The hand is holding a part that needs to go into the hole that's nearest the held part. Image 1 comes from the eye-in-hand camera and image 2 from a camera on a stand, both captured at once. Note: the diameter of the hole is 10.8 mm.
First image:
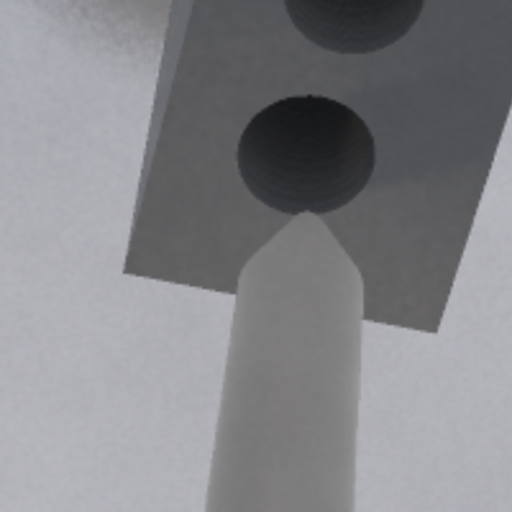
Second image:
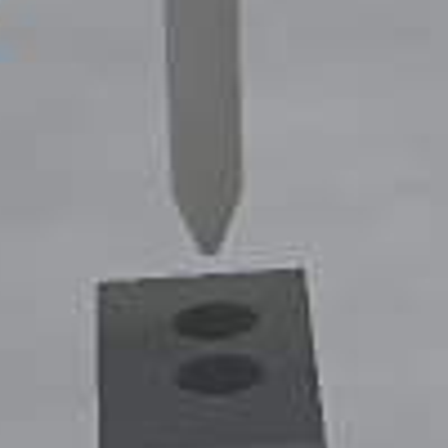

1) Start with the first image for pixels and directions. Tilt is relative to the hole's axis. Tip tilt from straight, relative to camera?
2° toward the camera.
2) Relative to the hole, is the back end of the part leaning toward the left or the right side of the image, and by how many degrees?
Toward the left side, 3 degrees
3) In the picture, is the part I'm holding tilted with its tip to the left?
No
